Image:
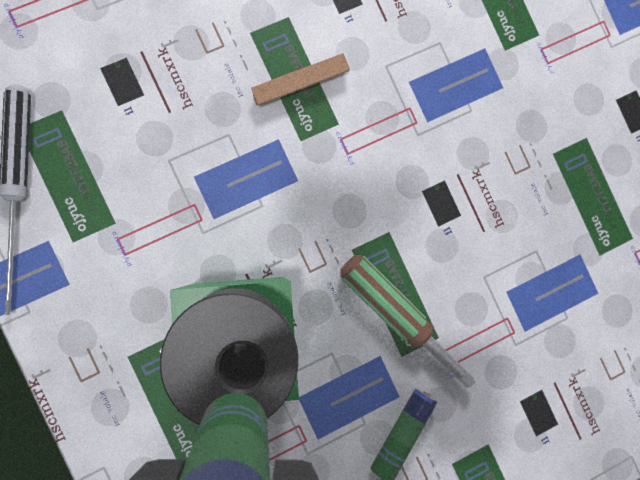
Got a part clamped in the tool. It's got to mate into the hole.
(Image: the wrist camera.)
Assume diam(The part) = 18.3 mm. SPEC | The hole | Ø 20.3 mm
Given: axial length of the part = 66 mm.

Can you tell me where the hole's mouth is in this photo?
(241, 367)

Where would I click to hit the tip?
(234, 425)

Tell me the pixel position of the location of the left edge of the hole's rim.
(218, 367)

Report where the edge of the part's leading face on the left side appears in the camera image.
(201, 426)

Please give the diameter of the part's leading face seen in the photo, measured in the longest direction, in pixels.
67 px

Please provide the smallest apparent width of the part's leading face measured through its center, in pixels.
64 px

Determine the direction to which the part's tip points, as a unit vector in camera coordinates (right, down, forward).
[-0.11, 0.04, 0.99]

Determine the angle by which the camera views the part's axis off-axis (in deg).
17.9°

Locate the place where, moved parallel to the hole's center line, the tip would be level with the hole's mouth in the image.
(243, 367)

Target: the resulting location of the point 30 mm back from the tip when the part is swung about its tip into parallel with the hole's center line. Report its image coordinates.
(227, 470)
